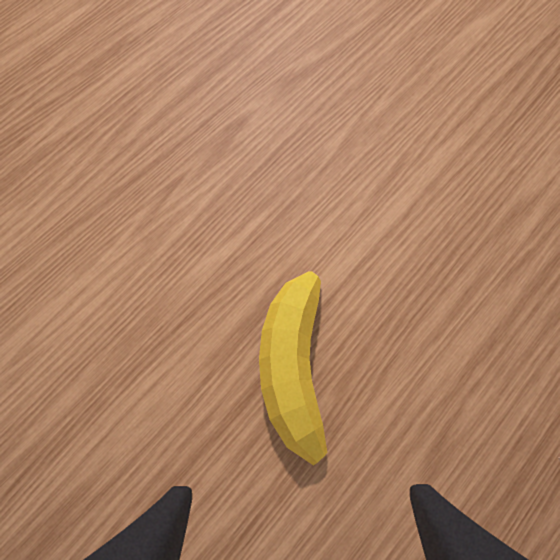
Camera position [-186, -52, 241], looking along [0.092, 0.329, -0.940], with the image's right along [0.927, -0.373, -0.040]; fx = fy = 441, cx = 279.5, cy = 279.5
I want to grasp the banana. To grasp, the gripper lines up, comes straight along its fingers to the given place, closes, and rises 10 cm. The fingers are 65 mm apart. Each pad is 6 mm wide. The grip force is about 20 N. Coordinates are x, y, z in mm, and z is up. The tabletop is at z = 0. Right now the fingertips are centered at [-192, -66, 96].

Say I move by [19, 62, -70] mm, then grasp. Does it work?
No.

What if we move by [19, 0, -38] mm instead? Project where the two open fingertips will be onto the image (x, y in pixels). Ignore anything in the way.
[261, 460] and [430, 459]

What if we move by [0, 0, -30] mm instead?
[210, 483] and [389, 482]
